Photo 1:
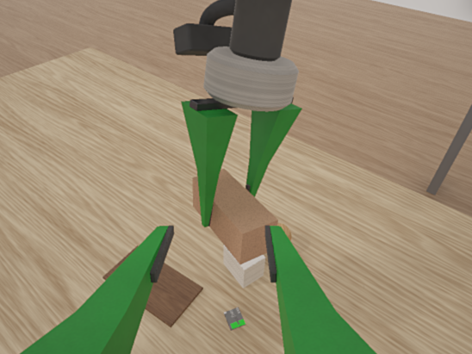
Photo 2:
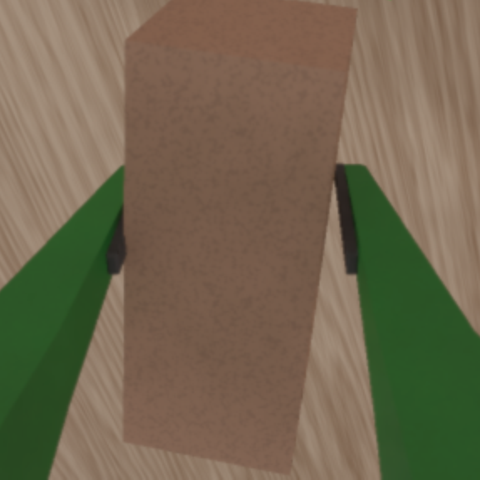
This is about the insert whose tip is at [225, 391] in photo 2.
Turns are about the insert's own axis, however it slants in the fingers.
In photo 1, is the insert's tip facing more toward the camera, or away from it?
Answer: Toward
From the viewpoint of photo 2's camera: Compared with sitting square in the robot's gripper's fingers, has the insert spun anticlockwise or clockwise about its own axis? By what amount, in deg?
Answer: Clockwise, 8°
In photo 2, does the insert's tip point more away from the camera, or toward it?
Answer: Away
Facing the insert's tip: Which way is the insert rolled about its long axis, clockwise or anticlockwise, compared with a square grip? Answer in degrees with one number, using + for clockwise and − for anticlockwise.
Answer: -8
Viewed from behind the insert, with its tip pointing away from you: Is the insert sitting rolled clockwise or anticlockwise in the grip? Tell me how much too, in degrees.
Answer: Clockwise, 8°
